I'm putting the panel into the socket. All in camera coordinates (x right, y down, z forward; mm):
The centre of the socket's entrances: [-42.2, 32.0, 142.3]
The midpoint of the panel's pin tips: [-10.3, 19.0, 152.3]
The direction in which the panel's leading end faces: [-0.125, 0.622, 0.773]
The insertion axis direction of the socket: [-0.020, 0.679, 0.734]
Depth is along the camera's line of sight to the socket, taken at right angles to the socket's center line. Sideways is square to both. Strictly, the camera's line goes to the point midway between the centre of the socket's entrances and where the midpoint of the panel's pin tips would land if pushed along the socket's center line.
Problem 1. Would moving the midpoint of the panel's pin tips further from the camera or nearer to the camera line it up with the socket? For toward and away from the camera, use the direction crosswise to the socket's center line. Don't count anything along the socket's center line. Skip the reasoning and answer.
nearer

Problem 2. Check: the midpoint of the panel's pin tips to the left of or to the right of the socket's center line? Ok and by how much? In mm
35.1 mm right

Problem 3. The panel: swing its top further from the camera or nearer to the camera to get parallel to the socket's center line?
further

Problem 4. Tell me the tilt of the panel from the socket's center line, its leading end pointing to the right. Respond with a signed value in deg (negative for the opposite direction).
-5
